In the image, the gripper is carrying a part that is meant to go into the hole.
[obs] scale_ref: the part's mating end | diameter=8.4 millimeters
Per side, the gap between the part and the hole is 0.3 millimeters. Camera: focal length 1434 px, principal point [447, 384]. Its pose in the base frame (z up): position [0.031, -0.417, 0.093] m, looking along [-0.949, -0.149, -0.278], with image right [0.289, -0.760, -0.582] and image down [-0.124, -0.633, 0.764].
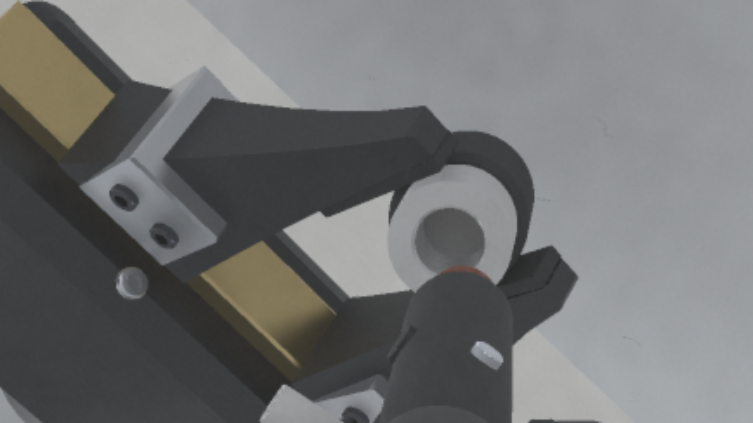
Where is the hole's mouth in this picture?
[449, 243]
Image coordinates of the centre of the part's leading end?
[462, 299]
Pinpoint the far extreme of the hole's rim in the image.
[438, 275]
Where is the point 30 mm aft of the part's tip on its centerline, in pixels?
[451, 383]
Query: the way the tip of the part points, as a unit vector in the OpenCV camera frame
[0.05, -0.33, 0.94]
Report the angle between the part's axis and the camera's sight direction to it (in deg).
16°
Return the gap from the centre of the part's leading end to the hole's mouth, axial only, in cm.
1.3 cm
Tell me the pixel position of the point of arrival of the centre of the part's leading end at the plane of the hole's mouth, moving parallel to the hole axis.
[471, 270]
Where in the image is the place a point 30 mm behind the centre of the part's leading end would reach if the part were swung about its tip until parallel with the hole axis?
[434, 385]
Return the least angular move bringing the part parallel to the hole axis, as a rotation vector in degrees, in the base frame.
[-1, -2, 2]
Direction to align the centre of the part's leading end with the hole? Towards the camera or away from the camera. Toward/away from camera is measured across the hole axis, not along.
Towards
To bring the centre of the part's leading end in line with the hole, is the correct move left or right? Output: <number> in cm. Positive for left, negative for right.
0.4
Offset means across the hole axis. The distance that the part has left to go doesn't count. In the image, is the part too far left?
No
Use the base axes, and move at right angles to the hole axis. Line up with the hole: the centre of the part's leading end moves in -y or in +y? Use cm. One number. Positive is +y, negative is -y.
0.4
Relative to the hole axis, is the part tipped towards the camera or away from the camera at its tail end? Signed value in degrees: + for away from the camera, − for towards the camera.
-2
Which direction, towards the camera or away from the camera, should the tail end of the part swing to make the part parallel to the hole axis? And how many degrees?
Away, 2°
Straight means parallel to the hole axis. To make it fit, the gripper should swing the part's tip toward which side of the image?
Right
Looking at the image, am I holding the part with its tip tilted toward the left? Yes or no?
Yes
